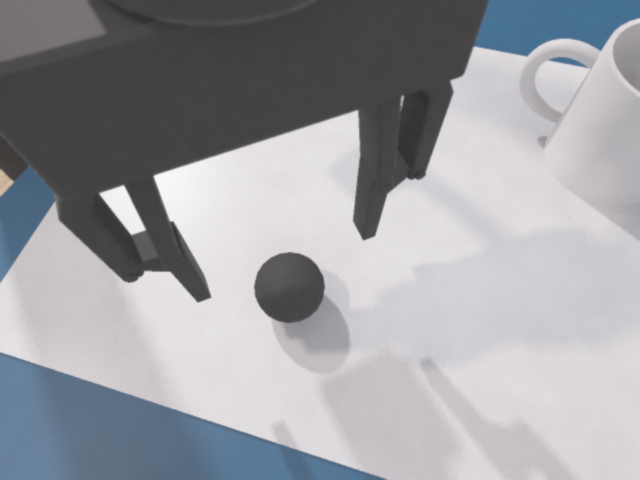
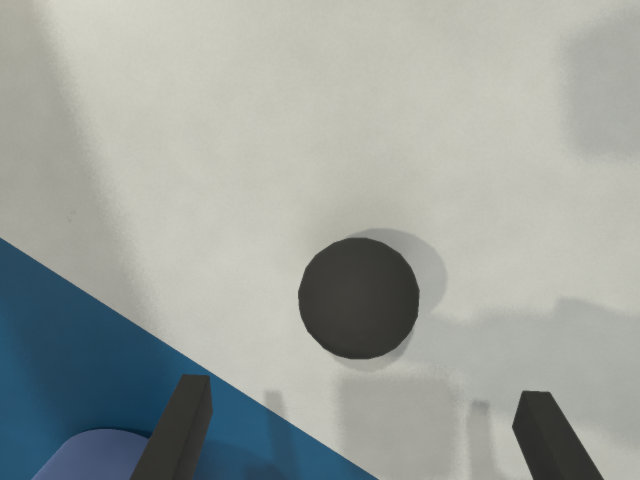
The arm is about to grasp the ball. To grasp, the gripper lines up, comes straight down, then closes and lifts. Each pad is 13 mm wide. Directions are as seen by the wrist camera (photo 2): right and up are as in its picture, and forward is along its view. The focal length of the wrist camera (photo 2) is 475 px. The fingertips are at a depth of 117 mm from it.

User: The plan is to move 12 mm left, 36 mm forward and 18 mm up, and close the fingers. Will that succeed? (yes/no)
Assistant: yes

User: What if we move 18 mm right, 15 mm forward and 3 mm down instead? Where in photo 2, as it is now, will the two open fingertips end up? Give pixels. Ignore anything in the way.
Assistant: (287, 389) and (558, 402)

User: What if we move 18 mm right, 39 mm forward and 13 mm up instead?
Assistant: (294, 317) and (523, 328)

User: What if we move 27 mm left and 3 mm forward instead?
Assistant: (108, 390) and (403, 405)

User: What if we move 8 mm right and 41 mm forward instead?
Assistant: (263, 355) and (489, 365)

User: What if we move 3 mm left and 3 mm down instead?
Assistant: (200, 406) and (505, 421)

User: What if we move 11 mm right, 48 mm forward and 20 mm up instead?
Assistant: (275, 293) and (492, 303)
